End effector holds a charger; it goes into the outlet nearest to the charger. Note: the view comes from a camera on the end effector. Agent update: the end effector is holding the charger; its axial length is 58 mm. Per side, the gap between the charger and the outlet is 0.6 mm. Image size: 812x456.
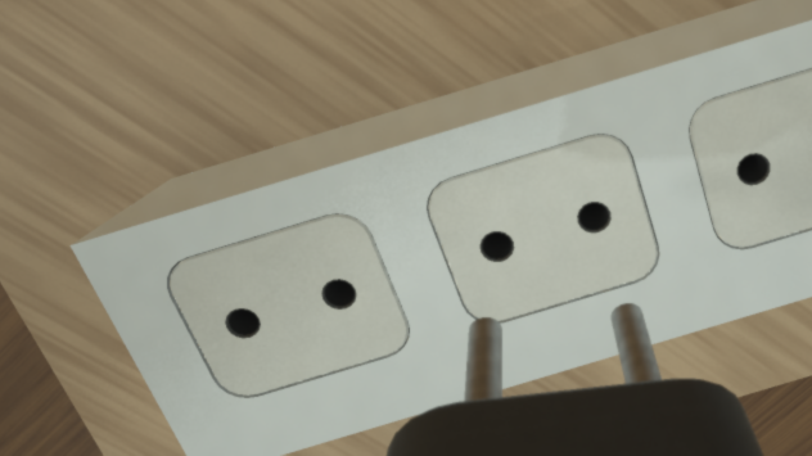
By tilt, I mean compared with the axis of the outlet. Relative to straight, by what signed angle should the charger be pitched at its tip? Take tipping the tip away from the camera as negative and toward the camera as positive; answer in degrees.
-9°

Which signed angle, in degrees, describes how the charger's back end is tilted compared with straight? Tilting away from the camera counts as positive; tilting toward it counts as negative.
+9°

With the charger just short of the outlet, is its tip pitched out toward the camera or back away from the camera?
Out toward the camera

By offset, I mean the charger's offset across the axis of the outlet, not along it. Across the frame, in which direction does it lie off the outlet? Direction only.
right

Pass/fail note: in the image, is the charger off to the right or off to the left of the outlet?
Off to the right

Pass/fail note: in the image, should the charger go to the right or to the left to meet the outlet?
To the left

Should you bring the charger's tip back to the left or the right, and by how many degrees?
The right, 2°

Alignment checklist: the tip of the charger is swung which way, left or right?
left

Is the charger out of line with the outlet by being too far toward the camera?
Yes

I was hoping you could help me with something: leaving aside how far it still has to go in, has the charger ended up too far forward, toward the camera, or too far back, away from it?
forward

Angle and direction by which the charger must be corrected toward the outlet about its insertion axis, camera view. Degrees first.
14° counterclockwise
